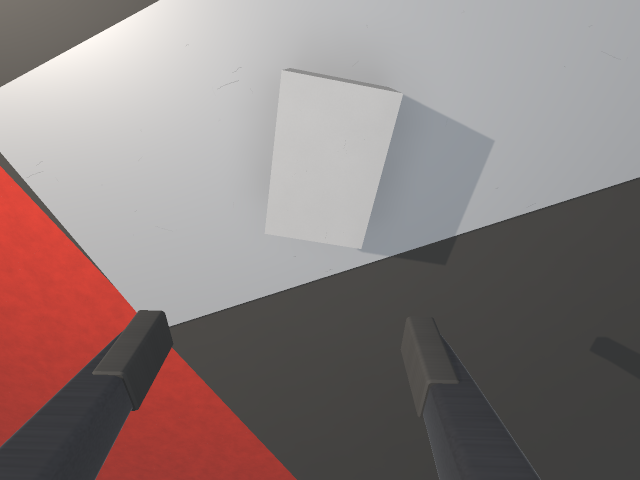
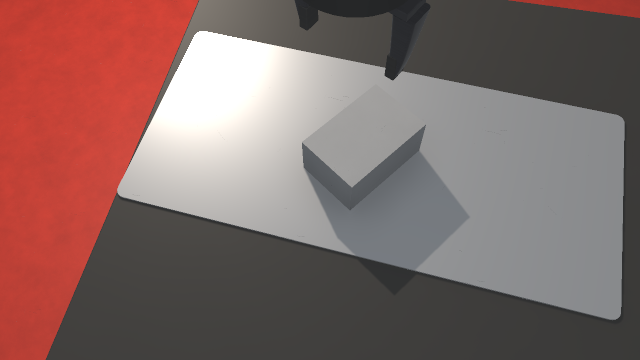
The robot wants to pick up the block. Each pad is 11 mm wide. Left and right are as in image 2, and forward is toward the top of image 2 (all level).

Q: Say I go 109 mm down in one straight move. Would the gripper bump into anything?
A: No
